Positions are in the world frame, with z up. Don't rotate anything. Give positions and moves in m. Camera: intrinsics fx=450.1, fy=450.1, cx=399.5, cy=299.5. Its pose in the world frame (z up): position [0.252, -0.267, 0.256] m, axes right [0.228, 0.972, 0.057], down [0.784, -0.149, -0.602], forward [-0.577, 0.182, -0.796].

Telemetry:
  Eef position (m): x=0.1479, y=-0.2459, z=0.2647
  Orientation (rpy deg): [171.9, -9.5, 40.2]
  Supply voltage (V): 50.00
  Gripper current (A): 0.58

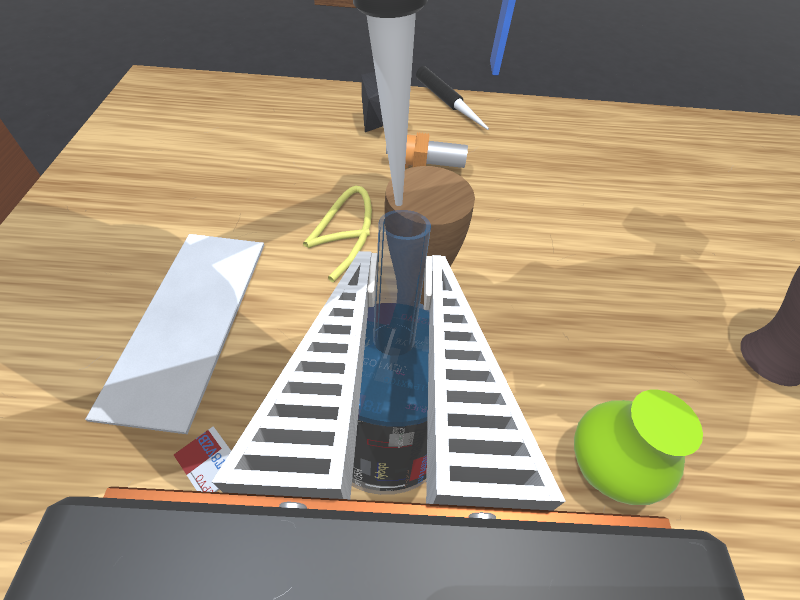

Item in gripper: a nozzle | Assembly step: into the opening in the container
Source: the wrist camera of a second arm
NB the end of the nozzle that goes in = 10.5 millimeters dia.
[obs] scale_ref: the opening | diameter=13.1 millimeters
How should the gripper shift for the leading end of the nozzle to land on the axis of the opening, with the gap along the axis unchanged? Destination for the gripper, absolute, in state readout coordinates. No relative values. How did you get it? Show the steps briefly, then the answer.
Now at x=0.1479, y=-0.2459, z=0.2647
Move by x=0.0024, y=0.0017, z=0.0003
x: 0.1479 + 0.0024 = 0.1503
y: -0.2459 + 0.0017 = -0.2442
z: 0.2647 + 0.0003 = 0.2650
Final answer: x=0.1503, y=-0.2442, z=0.2650
